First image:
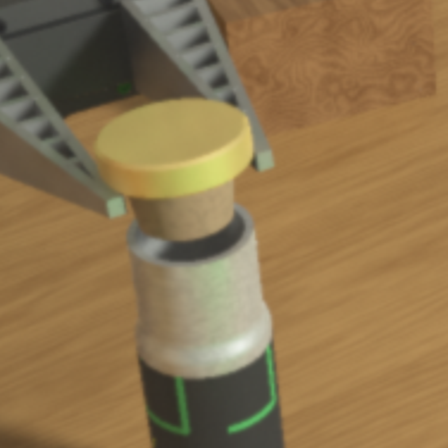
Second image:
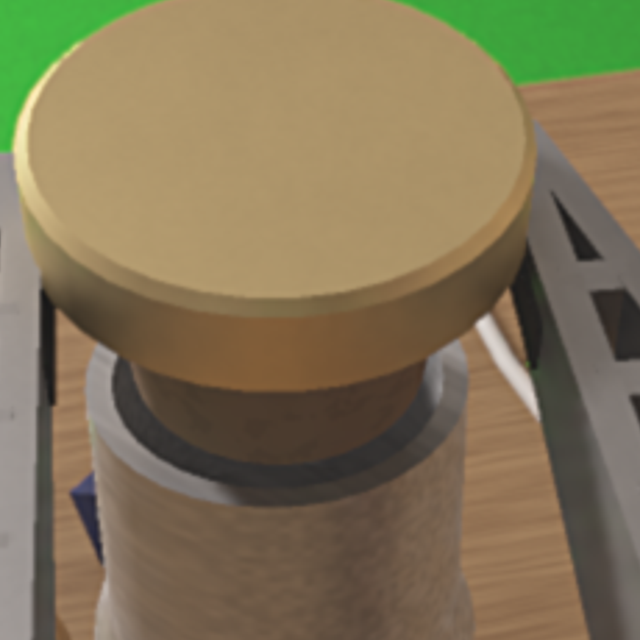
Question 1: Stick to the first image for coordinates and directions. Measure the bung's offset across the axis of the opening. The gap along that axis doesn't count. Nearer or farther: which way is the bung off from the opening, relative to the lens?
Farther
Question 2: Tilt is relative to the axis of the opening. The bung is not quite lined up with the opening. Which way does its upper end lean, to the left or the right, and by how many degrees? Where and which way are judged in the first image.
To the left, 2°
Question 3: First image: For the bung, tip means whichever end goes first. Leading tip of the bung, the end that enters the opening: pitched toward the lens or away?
Toward the lens
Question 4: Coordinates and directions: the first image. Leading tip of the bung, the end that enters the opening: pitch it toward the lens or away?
Away
